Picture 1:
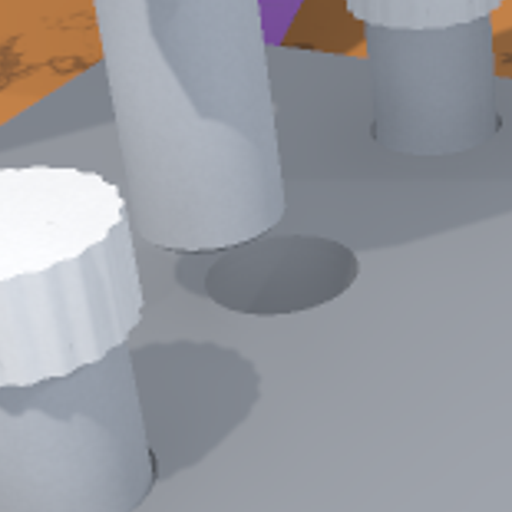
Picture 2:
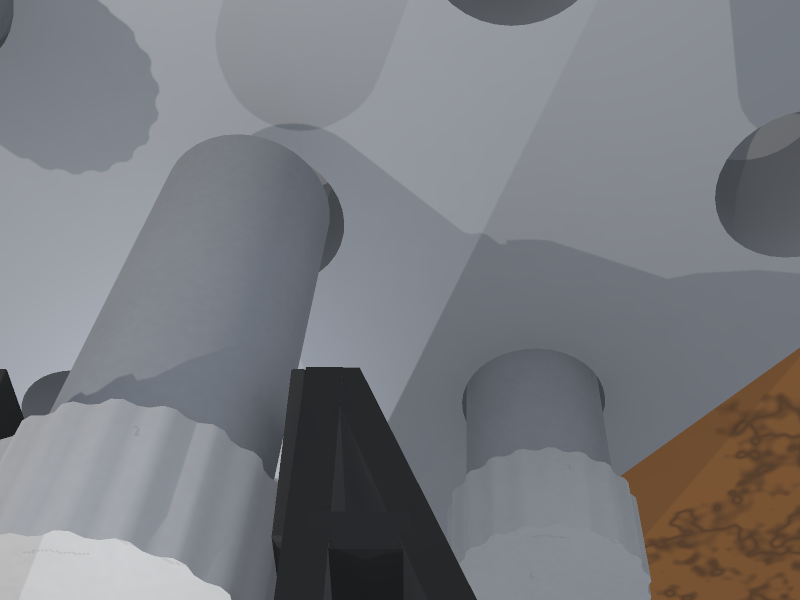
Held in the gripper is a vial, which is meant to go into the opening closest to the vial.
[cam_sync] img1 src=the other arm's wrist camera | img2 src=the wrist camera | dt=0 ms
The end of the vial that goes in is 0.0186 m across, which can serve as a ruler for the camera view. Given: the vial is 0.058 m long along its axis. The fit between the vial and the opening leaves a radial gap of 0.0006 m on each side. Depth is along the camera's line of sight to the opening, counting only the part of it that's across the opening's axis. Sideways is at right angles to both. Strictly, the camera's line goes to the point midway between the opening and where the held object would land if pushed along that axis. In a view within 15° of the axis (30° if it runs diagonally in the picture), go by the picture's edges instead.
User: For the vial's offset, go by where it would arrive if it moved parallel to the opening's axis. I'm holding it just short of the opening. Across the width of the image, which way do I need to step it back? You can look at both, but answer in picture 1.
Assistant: To the right.

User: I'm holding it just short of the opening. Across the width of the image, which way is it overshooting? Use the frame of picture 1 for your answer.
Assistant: To the left.

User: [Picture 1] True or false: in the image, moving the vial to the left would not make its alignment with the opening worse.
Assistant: False
